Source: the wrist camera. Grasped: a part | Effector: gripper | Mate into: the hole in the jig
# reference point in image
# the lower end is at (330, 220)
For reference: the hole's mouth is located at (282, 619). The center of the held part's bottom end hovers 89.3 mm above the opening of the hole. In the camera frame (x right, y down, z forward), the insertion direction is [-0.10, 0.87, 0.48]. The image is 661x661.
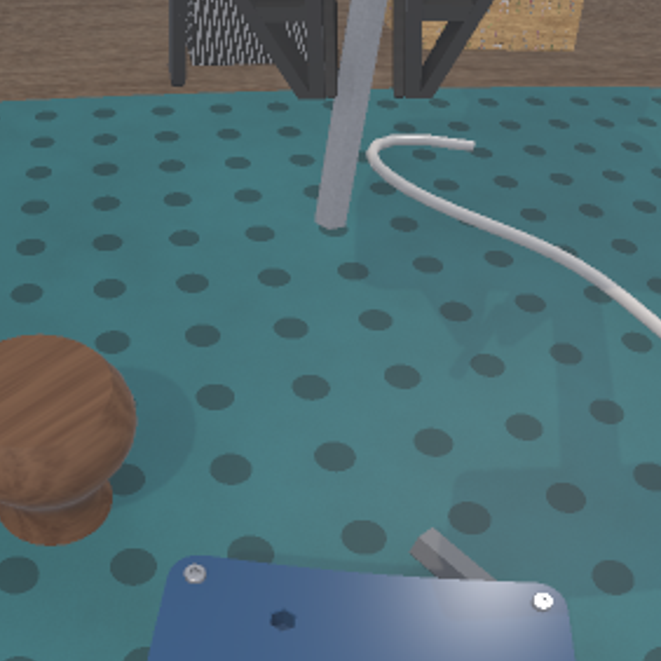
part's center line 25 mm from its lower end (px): (361, 43)
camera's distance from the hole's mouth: 17.3 cm
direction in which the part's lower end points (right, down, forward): [-0.17, 0.83, 0.54]
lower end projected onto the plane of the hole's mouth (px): (298, 609)
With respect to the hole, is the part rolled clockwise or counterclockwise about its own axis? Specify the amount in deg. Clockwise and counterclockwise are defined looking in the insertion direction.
Unclear from this view: probably between 17° clockwise and 13° counterclockwise. A closer look or another angle would help.
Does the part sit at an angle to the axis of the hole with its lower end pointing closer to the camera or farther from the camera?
farther
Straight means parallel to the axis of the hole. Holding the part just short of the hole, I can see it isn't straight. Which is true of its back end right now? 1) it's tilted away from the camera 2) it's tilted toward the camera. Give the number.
2
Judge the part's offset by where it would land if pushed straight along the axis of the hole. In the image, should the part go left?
Yes
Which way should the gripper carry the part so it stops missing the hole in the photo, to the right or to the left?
It should carry it to the left.
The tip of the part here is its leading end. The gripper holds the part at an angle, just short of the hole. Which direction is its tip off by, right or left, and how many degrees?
Left, 4 degrees
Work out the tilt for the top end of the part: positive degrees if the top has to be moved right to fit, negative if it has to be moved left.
-4°
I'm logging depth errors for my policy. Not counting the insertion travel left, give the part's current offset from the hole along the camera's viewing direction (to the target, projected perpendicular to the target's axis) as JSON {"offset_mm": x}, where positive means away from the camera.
{"offset_mm": 3}
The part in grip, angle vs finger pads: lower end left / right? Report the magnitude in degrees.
left, 10°
